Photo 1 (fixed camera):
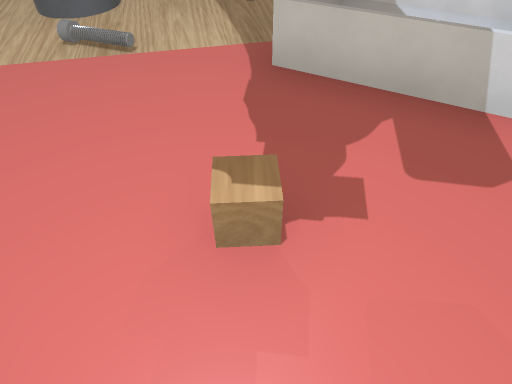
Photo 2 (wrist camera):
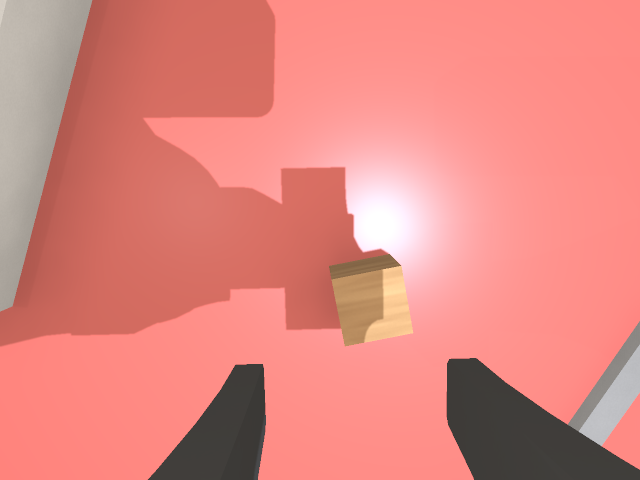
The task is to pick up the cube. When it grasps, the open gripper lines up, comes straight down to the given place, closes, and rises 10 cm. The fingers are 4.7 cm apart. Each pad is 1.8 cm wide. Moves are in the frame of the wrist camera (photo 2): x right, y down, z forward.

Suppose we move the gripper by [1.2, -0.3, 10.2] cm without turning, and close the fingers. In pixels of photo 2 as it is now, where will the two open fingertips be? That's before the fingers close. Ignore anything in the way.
[315, 316] and [413, 313]

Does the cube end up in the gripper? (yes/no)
yes
